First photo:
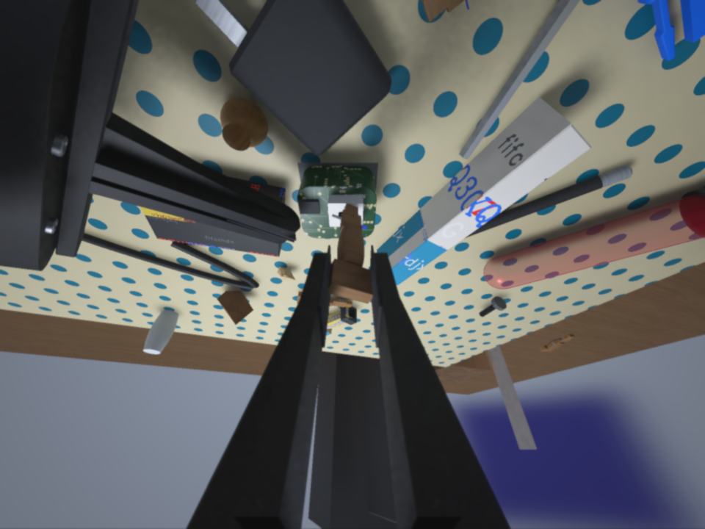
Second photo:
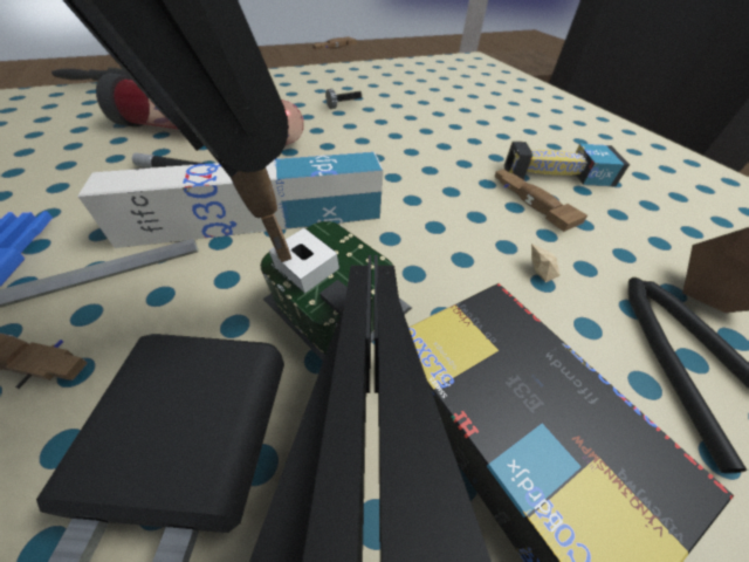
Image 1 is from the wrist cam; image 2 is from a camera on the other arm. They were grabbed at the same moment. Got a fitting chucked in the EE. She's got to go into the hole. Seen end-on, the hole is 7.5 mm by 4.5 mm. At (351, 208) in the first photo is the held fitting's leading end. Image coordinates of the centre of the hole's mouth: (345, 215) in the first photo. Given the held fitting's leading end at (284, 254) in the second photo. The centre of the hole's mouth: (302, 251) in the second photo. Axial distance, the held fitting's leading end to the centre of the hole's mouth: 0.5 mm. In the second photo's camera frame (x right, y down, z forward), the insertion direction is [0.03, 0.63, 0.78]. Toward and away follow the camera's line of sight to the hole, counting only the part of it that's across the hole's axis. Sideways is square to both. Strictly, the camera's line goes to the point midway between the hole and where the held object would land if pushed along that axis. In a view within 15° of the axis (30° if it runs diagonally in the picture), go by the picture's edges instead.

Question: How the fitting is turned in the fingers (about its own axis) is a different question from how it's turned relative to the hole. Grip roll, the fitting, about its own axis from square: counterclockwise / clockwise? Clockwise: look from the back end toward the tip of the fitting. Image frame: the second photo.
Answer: Clockwise
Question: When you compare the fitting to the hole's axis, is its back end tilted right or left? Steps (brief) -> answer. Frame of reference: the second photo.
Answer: Tip at (284, 254)
30 mm back along its center line: (251, 177)
If it were straight, that would be at (257, 173)
The difference has a component of 6.9 px left
At about 4.05 px/mm, that's 6.9 / 4.05 = 1.7 mm
Its back end leans asin(1.7 / 30) = 3° that way, so its tip points right
Answer: Left
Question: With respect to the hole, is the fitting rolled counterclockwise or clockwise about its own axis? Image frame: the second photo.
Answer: Clockwise
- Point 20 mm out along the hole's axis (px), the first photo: (345, 241)
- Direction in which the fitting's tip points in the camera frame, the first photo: [0.00, -0.69, 0.73]
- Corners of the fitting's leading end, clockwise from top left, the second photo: (277, 249), (288, 245), (292, 259), (281, 263)
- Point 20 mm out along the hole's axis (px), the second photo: (288, 202)
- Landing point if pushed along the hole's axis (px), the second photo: (285, 255)
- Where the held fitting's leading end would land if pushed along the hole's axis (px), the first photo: (351, 207)
